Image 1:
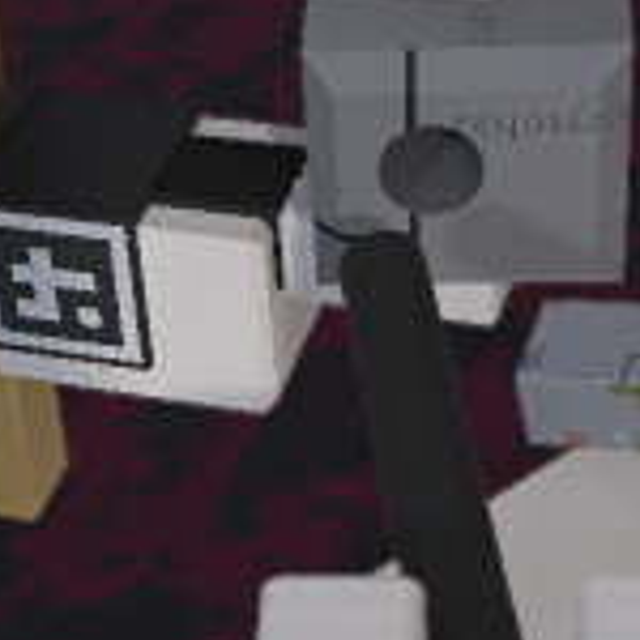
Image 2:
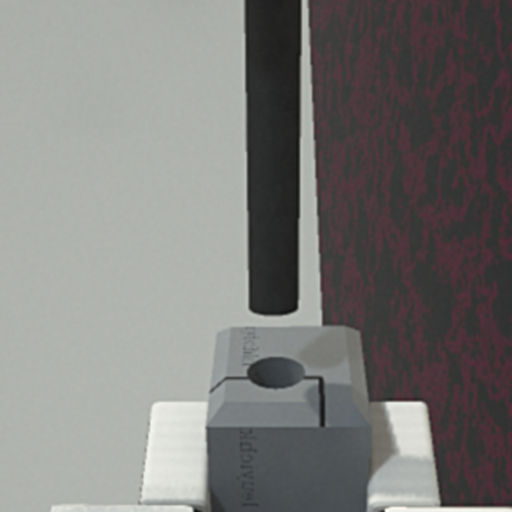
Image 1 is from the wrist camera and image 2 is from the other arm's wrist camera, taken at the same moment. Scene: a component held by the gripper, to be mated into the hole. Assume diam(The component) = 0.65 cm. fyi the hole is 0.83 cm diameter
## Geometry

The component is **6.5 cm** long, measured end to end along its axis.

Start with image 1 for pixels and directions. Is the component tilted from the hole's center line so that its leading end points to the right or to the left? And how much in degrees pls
left, 10°

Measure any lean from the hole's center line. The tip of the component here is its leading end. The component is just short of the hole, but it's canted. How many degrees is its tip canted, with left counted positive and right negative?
+10°

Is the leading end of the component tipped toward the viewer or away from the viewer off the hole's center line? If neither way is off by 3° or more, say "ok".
ok

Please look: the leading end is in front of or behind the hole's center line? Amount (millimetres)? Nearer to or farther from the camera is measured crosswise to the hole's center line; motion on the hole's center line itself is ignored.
behind, 0.1 mm
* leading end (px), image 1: (382, 266)
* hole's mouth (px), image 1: (431, 171)
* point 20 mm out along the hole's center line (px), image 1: (425, 332)
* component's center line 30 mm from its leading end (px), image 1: (446, 545)
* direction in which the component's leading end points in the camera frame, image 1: [-0.07, -0.67, 0.74]
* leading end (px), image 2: (273, 307)
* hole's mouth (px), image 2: (275, 372)
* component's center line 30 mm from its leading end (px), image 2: (273, 63)
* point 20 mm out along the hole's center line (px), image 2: (274, 242)
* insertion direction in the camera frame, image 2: [0.05, 0.82, 0.57]
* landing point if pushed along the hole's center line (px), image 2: (274, 385)
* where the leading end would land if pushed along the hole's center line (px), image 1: (387, 170)

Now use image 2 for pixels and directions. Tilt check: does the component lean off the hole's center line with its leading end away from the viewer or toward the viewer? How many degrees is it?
toward, 10°

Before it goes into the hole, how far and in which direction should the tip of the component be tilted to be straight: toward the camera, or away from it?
10° away from the camera
